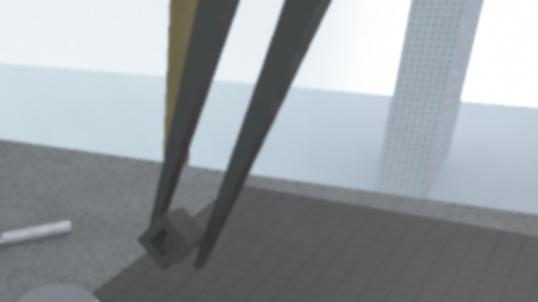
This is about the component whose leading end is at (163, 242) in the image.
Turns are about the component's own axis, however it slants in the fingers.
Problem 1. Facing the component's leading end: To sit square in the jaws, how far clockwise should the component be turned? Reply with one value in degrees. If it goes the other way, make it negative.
-28.7
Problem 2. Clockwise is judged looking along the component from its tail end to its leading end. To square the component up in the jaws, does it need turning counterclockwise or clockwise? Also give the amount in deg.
Clockwise, 28.7°
